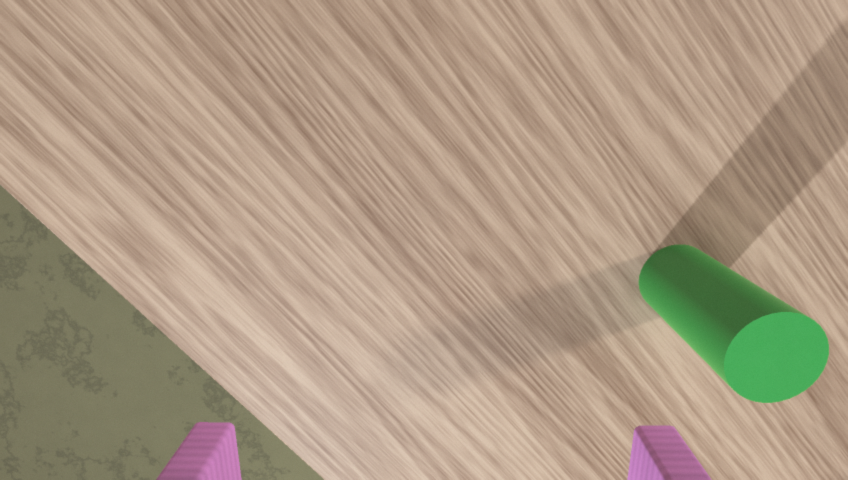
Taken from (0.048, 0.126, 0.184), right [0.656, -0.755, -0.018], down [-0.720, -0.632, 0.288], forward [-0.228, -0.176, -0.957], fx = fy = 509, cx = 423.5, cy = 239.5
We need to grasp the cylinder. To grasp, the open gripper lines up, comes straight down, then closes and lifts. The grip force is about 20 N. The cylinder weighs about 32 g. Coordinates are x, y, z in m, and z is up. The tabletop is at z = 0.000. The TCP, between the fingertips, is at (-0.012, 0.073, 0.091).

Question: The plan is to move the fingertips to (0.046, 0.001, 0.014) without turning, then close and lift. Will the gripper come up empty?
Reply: No

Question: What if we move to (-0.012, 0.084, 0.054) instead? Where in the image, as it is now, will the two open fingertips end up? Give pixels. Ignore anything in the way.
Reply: (255, 352) and (555, 354)

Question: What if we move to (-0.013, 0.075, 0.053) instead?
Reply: (280, 371) and (575, 373)

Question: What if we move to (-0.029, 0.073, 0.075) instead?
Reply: (224, 461) and (557, 464)
